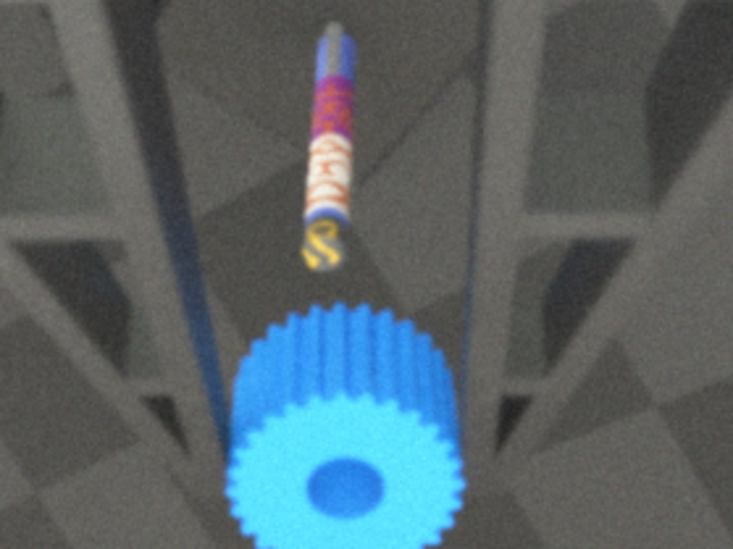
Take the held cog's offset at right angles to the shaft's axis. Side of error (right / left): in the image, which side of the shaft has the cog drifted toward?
Right
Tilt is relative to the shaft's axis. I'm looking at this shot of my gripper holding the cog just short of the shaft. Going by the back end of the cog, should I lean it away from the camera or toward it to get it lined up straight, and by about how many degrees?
Away from the camera, 7.6°
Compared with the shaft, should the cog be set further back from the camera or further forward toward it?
Further back
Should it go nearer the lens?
No
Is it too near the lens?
Yes
